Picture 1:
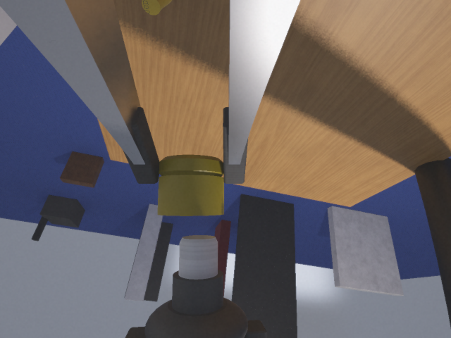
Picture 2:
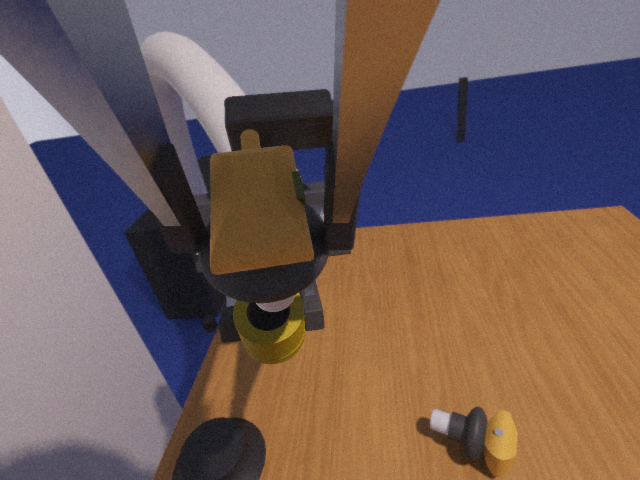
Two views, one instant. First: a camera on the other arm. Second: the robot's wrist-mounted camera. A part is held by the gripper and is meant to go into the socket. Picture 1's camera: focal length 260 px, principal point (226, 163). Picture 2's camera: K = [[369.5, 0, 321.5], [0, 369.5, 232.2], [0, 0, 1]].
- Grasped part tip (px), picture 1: (198, 237)
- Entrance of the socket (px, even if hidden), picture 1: (191, 214)
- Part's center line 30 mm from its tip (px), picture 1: (197, 313)
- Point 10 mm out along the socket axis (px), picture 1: (190, 238)
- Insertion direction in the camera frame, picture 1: [0.00, -0.99, 0.14]
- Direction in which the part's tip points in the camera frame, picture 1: [0.00, -0.99, 0.14]
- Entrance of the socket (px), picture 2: (268, 310)
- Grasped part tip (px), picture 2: (275, 295)
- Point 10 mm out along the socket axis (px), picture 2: (265, 298)
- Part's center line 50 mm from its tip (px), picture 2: (258, 208)
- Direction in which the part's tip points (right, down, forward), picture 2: [-0.01, 0.62, 0.79]
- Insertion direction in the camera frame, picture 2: [-0.01, 0.62, 0.79]
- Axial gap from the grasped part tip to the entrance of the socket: 9.5 mm
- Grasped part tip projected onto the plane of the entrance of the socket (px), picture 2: (277, 306)
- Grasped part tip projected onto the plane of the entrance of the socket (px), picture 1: (199, 214)
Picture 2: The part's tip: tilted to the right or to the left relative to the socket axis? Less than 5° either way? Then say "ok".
ok
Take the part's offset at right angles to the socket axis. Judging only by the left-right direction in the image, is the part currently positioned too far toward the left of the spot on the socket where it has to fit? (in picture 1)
No
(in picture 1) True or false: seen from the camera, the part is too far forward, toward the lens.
True
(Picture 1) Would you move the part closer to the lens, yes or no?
No
